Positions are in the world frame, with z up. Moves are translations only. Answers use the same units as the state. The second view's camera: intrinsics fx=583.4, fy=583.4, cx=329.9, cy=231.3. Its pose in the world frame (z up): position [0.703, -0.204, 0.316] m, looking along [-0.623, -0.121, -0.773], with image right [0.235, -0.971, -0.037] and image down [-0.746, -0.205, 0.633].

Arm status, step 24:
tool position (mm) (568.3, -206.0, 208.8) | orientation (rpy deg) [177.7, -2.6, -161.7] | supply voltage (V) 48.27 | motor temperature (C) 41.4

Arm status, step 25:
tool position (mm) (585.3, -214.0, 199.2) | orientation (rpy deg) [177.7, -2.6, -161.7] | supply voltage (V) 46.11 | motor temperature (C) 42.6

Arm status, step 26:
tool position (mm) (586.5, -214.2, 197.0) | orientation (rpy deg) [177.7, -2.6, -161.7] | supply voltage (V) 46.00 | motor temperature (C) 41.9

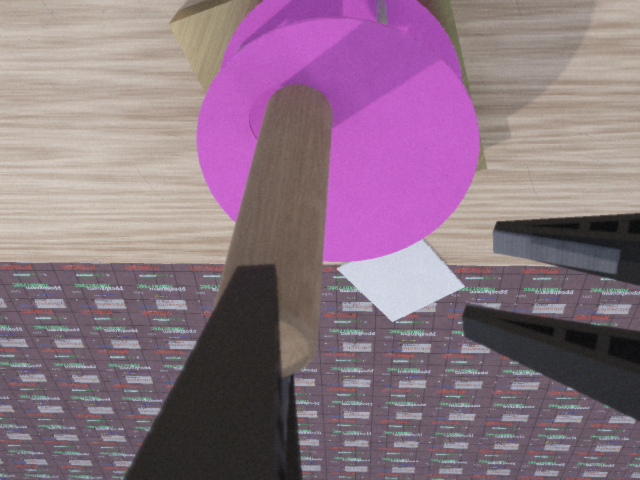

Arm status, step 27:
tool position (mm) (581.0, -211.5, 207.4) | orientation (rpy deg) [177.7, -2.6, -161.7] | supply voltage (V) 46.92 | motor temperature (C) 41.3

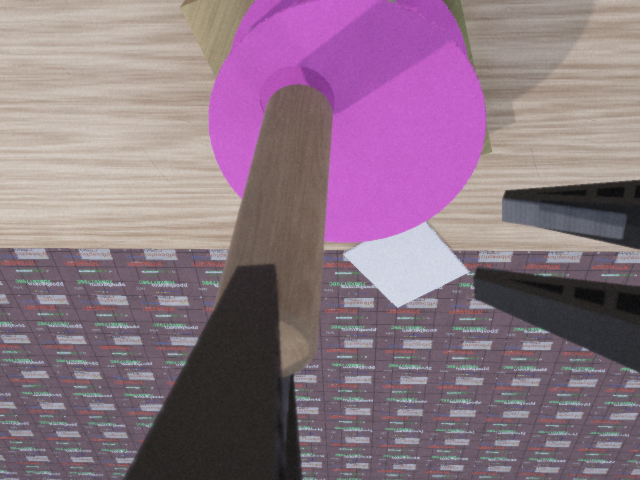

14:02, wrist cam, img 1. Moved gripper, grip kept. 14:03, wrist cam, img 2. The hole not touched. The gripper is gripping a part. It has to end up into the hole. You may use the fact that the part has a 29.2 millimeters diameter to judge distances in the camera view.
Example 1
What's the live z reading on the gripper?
207.4 mm
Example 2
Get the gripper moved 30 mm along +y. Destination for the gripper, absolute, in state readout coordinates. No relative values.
(581.0, -181.5, 207.4)
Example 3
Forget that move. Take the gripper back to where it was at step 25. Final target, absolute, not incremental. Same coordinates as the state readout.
(585.3, -214.0, 199.2)
